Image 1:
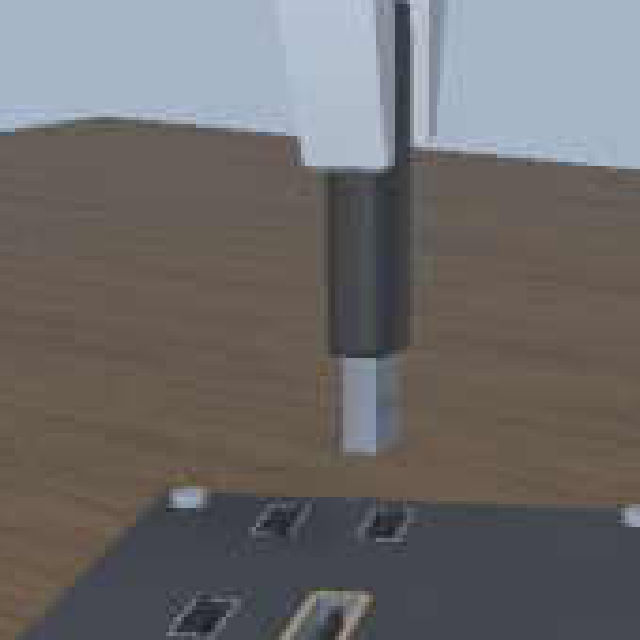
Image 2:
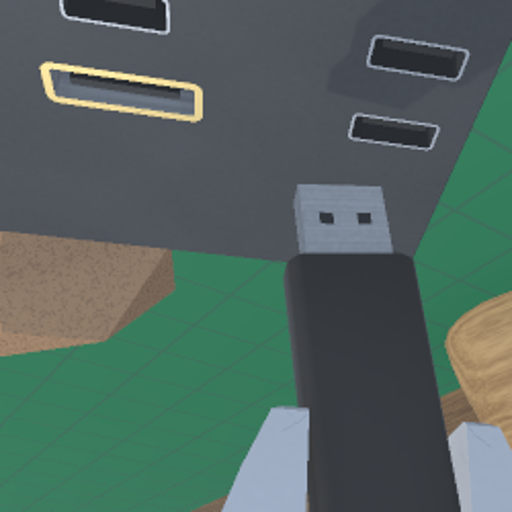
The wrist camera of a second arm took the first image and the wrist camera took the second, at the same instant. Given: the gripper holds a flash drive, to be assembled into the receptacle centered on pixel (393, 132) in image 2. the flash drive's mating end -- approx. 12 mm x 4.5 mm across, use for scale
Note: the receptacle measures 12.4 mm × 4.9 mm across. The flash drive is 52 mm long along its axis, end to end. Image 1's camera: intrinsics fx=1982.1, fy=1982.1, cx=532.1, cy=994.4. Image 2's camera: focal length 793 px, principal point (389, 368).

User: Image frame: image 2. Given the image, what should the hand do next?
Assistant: Swing the flash drive's tail end 8 deg left, pivoting on its tip. Shift the flash drive 8 mm right and 1 mm away from the camera. Then push it straight in.
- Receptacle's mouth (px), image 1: (386, 524)
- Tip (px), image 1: (370, 448)
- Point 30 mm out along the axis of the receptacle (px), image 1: (377, 295)
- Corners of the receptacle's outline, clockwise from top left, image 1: (377, 510), (411, 511), (395, 539), (359, 537)
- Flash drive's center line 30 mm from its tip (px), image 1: (369, 199)
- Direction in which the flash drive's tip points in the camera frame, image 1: [-0.03, 0.92, 0.38]
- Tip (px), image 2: (337, 193)
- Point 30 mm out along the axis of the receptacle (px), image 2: (395, 307)
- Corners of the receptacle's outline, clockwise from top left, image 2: (355, 115), (437, 127), (429, 148), (350, 137)
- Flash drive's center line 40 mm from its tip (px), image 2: (378, 464)
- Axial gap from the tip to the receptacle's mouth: 13 mm
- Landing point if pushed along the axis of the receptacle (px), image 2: (339, 124)
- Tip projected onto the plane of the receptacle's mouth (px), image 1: (374, 543)
